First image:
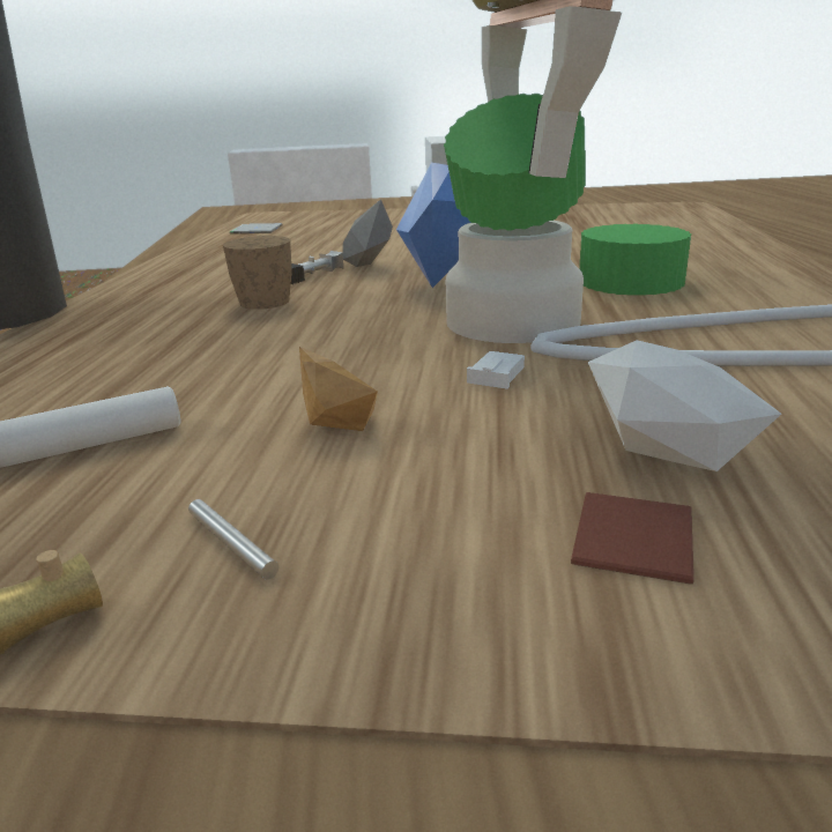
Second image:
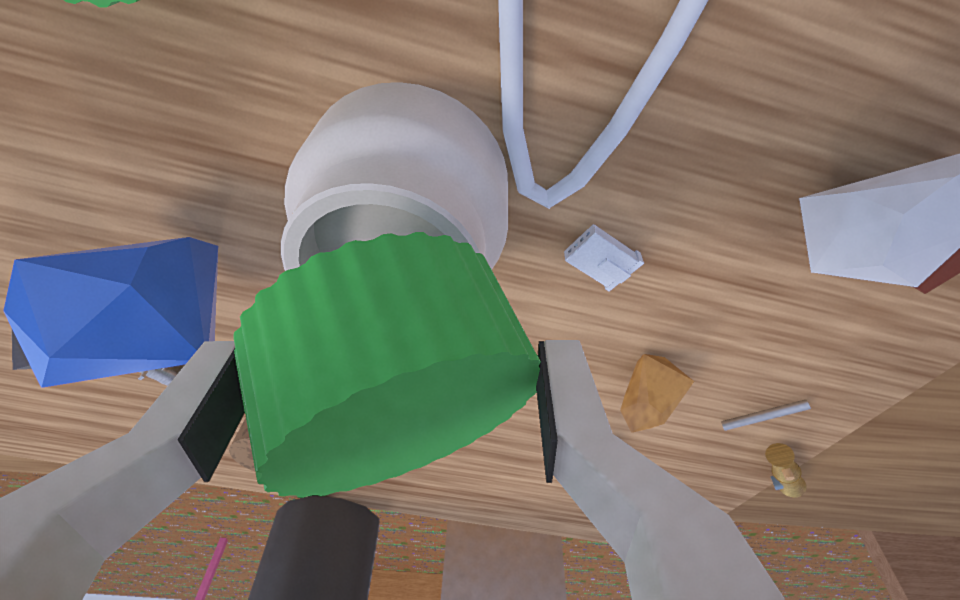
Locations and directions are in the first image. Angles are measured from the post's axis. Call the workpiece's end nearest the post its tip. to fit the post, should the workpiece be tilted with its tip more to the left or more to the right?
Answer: left
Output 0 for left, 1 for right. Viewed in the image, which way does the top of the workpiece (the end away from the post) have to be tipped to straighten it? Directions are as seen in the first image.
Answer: 1
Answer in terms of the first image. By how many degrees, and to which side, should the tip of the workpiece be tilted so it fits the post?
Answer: 6° to the left
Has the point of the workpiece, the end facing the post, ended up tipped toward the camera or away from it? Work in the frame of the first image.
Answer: Away from it
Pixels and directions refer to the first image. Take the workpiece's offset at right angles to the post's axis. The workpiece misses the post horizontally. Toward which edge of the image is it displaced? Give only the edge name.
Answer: right
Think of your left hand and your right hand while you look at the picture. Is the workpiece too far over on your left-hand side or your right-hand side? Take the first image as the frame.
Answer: It's too far over on the right-hand side.
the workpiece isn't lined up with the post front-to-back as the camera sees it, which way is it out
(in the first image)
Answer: forward, toward the camera
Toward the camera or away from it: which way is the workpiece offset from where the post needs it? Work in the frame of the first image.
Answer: Toward
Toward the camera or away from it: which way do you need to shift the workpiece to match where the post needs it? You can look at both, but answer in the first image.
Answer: Away
